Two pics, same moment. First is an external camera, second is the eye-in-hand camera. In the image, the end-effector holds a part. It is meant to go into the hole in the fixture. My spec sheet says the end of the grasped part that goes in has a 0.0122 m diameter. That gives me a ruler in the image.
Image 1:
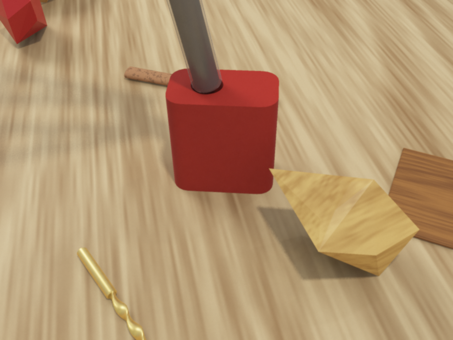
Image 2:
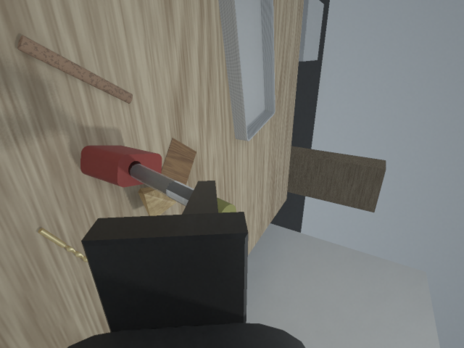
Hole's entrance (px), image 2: (135, 168)
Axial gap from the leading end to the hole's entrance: 1 mm
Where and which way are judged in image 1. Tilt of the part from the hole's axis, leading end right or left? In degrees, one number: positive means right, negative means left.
11
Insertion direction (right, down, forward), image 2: [-0.87, -0.19, 0.46]
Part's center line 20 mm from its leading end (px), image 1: (195, 41)
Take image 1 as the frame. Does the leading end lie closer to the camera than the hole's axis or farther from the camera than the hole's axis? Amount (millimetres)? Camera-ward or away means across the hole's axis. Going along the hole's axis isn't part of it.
1 mm closer
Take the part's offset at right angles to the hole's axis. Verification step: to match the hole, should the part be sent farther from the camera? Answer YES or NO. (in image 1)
YES
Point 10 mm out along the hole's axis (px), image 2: (144, 171)
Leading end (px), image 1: (207, 84)
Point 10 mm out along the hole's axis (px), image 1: (206, 63)
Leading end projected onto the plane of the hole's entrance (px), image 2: (135, 170)
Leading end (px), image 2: (136, 170)
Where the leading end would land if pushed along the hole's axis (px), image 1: (207, 86)
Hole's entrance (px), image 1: (207, 84)
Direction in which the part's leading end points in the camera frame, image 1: [0.19, 0.69, 0.69]
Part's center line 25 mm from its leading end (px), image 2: (154, 179)
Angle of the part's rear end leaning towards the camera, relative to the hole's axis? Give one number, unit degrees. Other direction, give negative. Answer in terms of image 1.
2
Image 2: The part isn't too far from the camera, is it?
Yes, it is.
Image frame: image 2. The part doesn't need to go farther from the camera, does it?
No, it doesn't.
